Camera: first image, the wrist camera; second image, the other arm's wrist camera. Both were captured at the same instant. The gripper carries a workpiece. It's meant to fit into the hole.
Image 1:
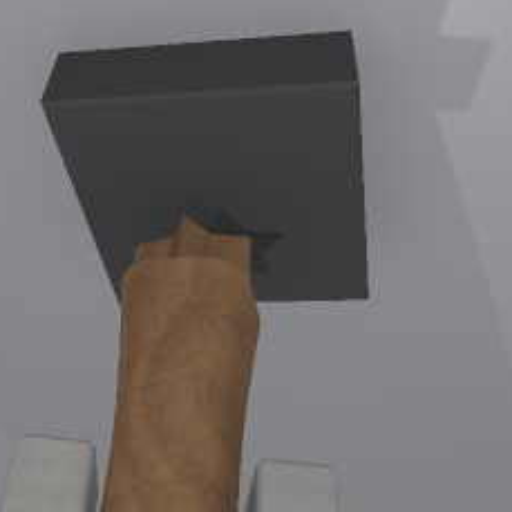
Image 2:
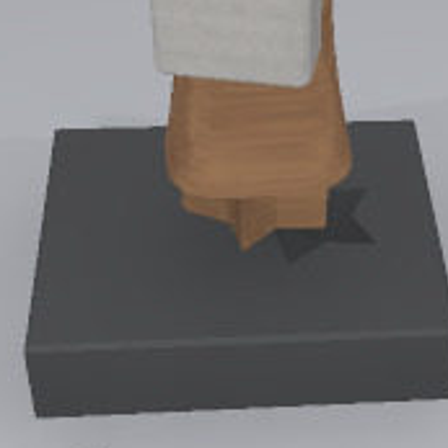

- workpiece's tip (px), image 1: (197, 251)
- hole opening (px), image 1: (229, 247)
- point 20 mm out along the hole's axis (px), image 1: (223, 360)
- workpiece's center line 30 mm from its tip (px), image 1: (177, 451)
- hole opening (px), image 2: (309, 217)
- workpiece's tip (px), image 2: (259, 205)
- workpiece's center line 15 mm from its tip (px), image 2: (257, 113)
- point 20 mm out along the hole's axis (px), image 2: (310, 97)
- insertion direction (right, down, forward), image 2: [-0.04, 0.77, 0.64]
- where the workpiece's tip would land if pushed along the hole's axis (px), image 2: (260, 237)
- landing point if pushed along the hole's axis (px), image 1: (200, 223)
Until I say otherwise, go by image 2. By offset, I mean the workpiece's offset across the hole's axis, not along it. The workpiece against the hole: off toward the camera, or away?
toward the camera
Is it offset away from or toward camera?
Toward
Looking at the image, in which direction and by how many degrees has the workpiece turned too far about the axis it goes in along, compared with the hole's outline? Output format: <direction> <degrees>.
counterclockwise 3.5
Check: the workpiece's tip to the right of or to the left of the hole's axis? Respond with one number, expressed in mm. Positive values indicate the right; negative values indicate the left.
-6.8
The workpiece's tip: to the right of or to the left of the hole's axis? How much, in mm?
left, 6.8 mm
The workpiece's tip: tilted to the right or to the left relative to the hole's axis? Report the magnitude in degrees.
right, 0.1°
